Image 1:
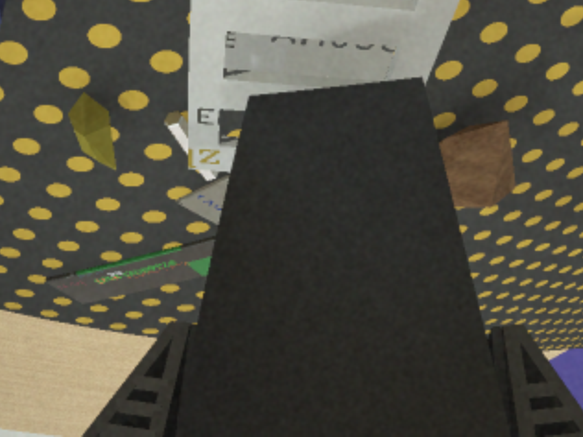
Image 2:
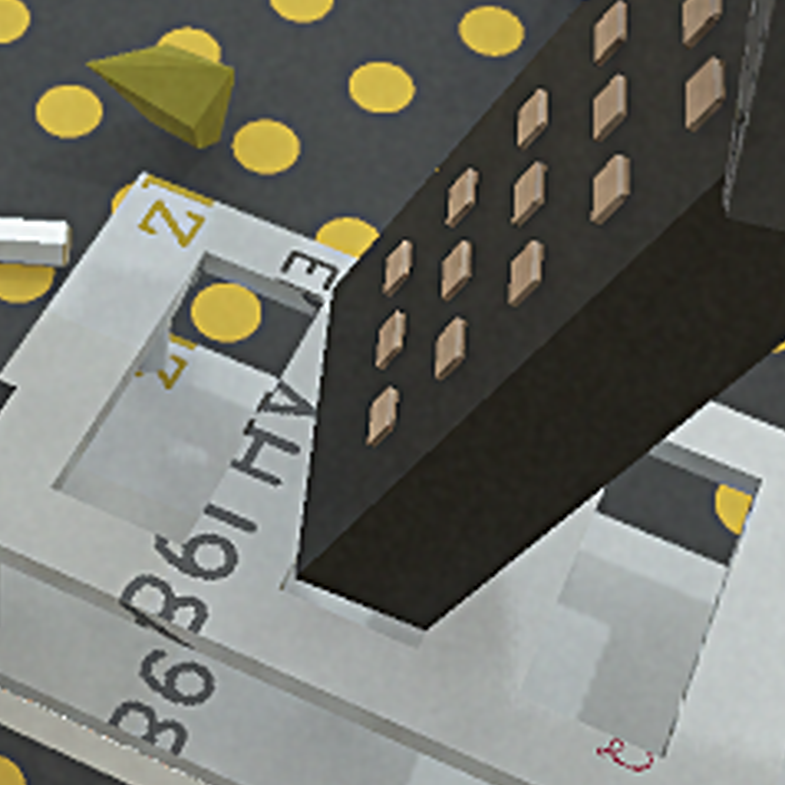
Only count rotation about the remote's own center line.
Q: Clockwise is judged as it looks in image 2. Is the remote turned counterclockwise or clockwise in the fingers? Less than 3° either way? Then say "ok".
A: Counterclockwise
